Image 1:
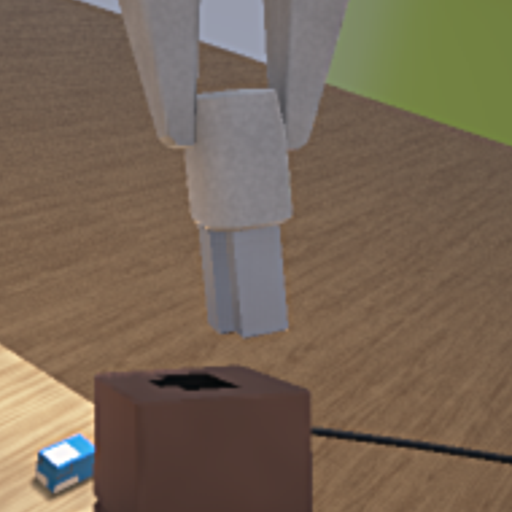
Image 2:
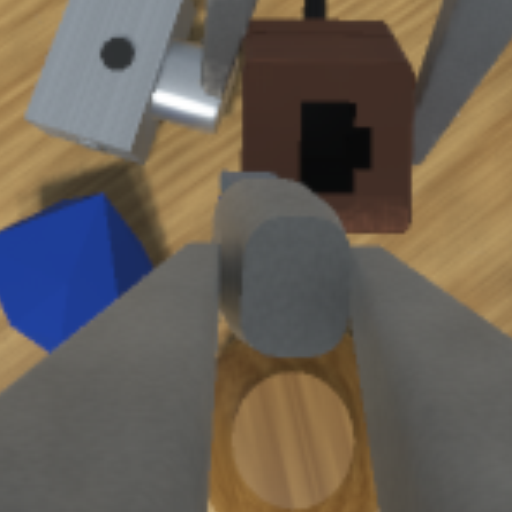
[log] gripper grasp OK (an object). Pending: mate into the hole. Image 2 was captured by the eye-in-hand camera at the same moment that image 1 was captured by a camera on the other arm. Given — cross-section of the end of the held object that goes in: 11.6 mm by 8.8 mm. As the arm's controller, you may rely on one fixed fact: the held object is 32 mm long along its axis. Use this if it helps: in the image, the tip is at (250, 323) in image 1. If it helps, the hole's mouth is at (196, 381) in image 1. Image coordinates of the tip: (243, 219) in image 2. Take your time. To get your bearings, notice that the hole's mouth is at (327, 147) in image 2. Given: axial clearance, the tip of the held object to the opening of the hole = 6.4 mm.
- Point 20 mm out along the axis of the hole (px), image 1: (196, 226)
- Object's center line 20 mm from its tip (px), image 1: (237, 184)
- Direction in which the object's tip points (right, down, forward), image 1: [0.10, 0.98, 0.16]
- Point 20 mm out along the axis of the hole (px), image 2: (338, 202)
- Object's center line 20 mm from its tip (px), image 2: (272, 256)
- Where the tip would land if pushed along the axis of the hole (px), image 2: (243, 200)
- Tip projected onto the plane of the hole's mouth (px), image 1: (251, 368)
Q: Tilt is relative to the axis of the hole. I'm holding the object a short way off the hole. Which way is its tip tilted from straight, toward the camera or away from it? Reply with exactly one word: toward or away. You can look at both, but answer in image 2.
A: away
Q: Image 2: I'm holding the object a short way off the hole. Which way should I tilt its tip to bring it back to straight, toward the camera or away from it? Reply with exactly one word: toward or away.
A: toward
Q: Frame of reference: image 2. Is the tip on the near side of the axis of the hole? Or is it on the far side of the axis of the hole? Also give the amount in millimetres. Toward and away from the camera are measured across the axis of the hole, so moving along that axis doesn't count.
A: 6.1 mm to the far side
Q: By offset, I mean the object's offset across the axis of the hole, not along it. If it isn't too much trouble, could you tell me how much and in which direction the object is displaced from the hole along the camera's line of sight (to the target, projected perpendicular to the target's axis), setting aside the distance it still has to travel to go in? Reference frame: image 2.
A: 6.1 mm away from the camera
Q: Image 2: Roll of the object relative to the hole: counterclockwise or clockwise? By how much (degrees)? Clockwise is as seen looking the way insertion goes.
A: 4° clockwise
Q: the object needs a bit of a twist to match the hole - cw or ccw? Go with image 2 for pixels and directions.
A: ccw
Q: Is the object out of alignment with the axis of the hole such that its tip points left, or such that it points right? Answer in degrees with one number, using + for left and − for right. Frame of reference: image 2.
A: +10
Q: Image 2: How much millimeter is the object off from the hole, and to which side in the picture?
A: 11.4 mm to the left
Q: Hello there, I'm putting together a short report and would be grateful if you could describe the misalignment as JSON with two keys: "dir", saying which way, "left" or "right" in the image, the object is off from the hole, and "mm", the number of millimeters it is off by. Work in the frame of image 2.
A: {"dir": "left", "mm": 11.4}
